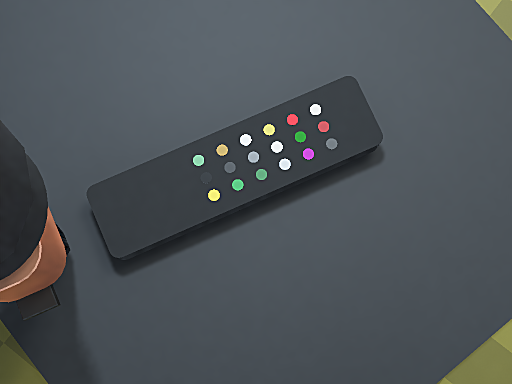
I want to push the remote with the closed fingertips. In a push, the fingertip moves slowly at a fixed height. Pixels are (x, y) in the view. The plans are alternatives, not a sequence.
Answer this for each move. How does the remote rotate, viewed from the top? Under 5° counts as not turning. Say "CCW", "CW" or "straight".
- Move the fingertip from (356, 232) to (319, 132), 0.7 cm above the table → CCW
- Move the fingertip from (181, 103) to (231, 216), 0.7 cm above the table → CCW
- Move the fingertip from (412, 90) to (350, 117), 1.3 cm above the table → straight
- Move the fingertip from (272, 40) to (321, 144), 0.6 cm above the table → CW
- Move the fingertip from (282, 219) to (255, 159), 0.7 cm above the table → CCW
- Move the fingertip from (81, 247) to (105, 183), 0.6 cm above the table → CW
